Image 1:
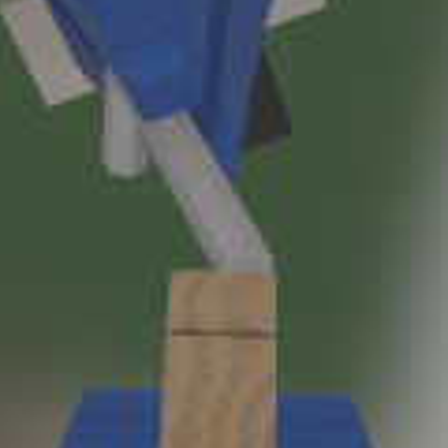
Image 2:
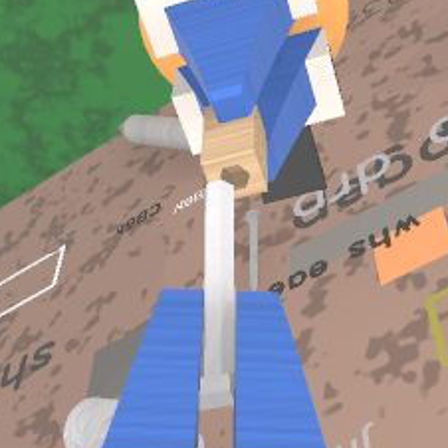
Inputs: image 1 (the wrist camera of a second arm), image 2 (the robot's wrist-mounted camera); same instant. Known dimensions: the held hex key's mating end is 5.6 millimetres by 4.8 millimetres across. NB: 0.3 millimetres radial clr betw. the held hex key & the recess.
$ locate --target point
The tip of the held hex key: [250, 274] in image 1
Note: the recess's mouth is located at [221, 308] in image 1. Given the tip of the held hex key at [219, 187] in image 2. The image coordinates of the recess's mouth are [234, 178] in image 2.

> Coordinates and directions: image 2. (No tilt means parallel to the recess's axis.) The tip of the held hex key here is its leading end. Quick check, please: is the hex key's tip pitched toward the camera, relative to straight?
Yes
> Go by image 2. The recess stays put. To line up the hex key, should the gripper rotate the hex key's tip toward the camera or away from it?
Rotate the tip 21° away from the camera.
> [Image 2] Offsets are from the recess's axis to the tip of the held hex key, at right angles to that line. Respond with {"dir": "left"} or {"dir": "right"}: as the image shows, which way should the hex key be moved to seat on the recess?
{"dir": "right"}
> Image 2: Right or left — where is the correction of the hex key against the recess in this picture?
Right
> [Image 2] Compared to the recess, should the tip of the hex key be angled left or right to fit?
Right.
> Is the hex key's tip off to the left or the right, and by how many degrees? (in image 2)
The left, 2°
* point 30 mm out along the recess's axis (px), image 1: [227, 104]
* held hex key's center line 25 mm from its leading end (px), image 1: [170, 134]
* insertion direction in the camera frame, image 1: [-0.02, 0.70, -0.72]
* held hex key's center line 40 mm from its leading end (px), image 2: [218, 393]
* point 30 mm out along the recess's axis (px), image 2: [232, 275]
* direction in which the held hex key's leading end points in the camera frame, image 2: [0.01, -0.81, 0.58]
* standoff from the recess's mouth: 0.007 m
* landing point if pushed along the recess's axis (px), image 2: [220, 169]
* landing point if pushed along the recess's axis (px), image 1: [249, 323]
